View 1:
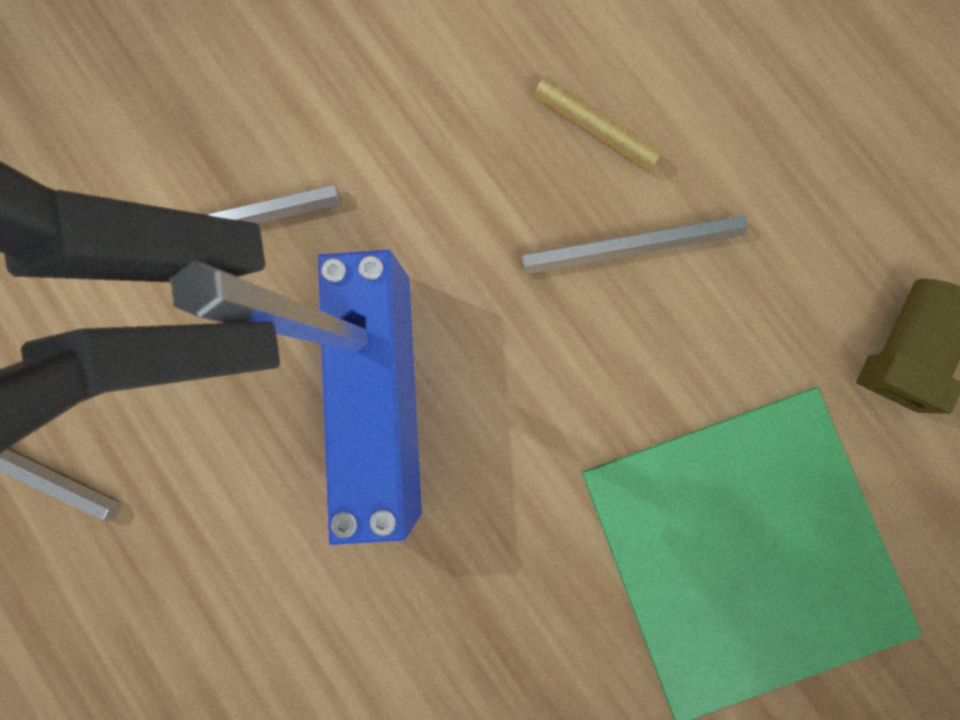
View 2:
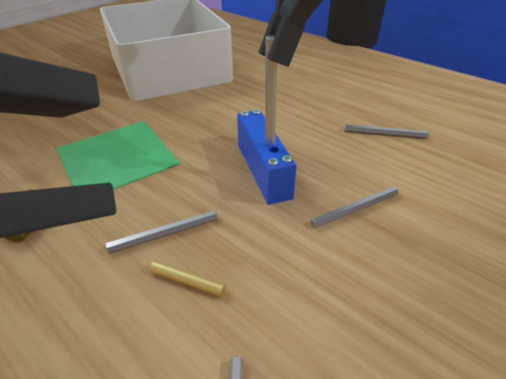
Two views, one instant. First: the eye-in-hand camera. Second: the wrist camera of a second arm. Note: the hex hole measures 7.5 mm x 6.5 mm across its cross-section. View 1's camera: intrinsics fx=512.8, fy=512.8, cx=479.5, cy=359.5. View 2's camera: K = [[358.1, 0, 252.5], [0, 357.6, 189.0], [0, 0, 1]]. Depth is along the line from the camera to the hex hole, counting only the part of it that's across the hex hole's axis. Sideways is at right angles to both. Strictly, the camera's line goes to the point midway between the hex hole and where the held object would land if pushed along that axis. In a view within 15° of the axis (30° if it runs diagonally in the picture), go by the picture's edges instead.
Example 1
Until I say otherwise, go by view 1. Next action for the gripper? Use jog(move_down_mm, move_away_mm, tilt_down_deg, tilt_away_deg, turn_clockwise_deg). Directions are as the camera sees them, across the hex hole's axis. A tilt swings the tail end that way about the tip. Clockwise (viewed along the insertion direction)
jog(-2.8, 3.1, -2, 1, 4)
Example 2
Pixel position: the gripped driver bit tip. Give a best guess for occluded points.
(355,338)
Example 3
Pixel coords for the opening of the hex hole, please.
(352,324)
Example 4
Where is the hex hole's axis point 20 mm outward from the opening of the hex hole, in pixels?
(328,311)
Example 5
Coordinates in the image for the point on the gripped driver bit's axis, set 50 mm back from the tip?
(274,312)
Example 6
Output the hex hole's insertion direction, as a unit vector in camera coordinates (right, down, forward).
[0.03, 0.08, 1.00]
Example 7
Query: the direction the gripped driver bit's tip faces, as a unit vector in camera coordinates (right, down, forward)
[0.03, 0.04, 1.00]
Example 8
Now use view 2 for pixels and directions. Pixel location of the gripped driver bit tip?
(270,143)
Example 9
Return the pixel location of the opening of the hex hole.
(273,149)
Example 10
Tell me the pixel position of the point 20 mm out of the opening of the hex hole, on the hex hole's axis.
(274,124)
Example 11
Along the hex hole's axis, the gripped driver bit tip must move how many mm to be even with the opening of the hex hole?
2.4 mm
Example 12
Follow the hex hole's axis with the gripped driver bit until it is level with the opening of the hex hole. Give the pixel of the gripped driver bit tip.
(270,146)
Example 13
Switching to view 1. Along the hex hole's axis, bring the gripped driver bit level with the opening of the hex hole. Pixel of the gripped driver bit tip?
(358,339)
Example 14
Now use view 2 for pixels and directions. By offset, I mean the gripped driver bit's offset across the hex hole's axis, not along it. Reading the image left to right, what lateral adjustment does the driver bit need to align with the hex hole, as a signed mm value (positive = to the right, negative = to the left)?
+2.6 mm
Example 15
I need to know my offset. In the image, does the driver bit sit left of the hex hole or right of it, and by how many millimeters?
Left of it, 2.6 mm
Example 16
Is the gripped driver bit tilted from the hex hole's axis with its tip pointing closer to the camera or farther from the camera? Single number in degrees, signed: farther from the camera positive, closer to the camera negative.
-2
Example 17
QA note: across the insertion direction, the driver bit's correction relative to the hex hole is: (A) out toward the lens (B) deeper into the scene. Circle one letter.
A
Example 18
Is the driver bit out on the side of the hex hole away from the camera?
Yes
